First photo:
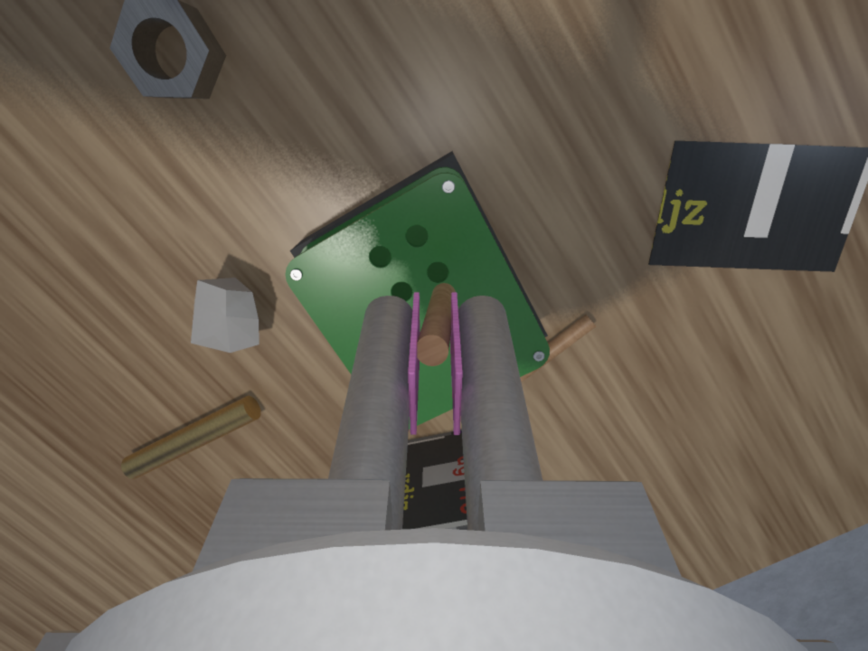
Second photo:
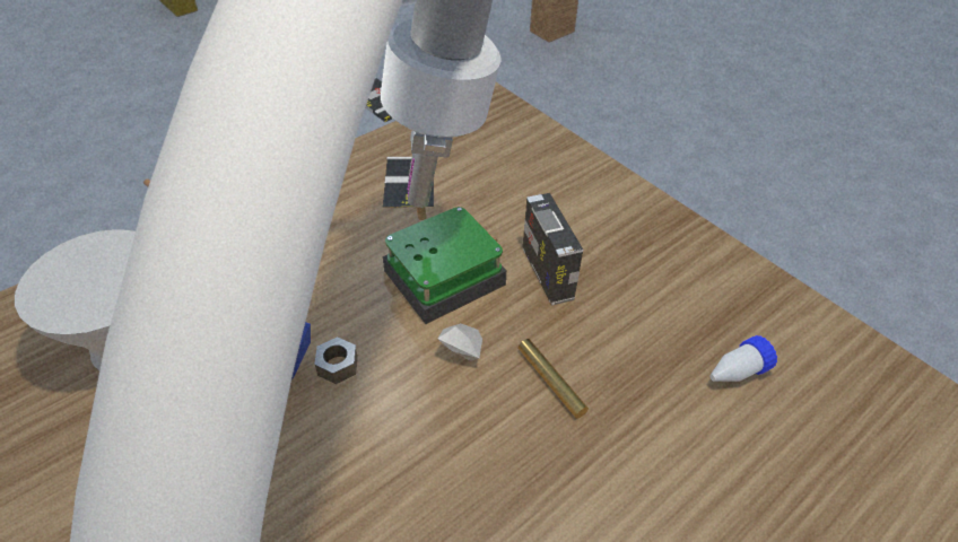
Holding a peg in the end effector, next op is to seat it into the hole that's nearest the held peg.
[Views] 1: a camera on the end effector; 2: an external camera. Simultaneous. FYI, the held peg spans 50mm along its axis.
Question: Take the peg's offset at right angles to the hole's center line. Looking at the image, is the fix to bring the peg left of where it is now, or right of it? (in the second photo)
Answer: The fix is to bring it right.

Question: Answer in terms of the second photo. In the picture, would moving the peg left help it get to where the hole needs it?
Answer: No

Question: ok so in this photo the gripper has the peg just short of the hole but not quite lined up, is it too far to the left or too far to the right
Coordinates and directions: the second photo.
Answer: too far to the left

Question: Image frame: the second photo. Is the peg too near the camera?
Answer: No

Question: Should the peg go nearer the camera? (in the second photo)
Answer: Yes

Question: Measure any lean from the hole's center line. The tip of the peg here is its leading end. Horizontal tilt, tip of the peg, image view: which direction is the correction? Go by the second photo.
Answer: Left

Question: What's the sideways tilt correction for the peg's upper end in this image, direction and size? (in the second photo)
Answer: Right, 4°

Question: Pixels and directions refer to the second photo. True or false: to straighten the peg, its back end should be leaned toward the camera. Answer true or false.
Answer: false
